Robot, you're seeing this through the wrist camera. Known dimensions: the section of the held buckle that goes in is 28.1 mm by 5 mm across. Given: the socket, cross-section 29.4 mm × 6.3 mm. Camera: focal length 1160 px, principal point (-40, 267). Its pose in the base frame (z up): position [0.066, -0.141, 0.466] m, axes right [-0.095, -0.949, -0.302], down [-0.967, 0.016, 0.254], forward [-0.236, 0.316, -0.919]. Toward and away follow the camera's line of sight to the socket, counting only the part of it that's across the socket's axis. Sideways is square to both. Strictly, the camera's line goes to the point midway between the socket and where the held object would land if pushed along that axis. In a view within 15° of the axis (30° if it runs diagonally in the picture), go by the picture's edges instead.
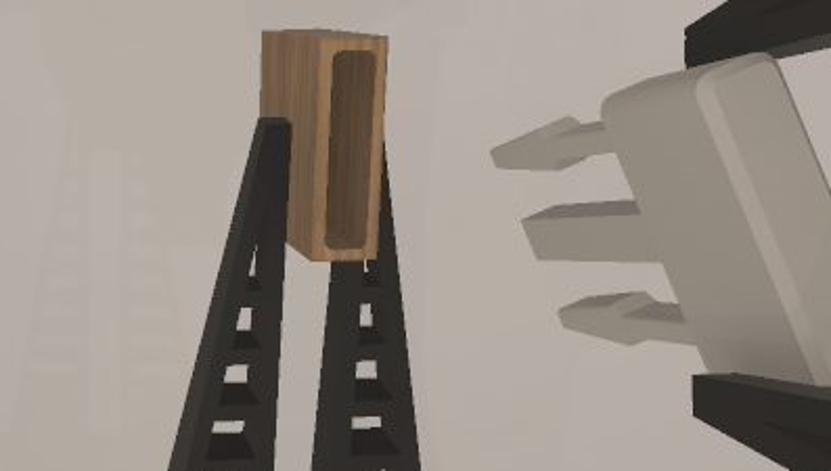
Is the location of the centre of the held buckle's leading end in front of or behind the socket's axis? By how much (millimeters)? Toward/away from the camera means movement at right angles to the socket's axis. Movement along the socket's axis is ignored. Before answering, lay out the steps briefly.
Tip at (544, 232), socket at (349, 151)
Gap along the axis ≈ 23.0 mm
Pushed straight in, it lands at (467, 200)
Its miss has a component of 127.5 px away from the viewer
Scale that way ≈ 6.54 px/mm
Offset = 127.5 / 6.54 = 19.5 mm
Answer: 19.5 mm behind
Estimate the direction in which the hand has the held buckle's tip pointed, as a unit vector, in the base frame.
[-0.22, 0.32, -0.92]
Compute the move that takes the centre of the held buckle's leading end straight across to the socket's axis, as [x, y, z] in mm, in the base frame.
[9.0, 16.5, 5.3]
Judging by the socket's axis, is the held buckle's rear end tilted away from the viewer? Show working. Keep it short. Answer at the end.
Tip at (544, 232)
30 mm back along its center line: (691, 229)
If it were straight, that would be at (687, 291)
The difference has a component of 22.7 px toward the viewer
At about 9.1 px/mm, that's 22.7 / 9.1 = 2.5 mm
Its rear end leans asin(2.5 / 30) = 5° that way, so its tip points away from the viewer
Answer: no
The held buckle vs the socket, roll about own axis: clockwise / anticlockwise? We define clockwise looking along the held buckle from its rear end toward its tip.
anticlockwise
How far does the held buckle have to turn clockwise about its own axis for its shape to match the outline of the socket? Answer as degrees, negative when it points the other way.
21
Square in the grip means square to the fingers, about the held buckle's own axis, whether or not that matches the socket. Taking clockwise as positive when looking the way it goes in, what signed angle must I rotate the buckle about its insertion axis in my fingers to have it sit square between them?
21°
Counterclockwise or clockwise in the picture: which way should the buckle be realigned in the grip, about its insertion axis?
clockwise
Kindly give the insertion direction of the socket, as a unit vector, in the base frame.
[0.00, 0.31, -0.95]
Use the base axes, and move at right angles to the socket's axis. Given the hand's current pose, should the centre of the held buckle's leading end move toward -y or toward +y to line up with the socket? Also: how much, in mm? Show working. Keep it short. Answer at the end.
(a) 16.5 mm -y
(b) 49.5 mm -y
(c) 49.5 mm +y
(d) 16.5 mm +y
Move toward the bottom of the picture ≈ -0.1 mm, along [-0.89, 0.44, 0.14]
Move away from the viewer ≈ -19.5 mm, along [-0.46, -0.85, -0.27]
y: -0.1 × 0.44 + -19.5 × -0.85 = 16.5 mm
Answer: d
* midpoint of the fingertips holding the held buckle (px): (712, 222)
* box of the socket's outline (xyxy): [324, 49, 376, 250]
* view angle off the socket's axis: 20°
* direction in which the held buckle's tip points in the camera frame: [0.00, -0.02, 1.00]
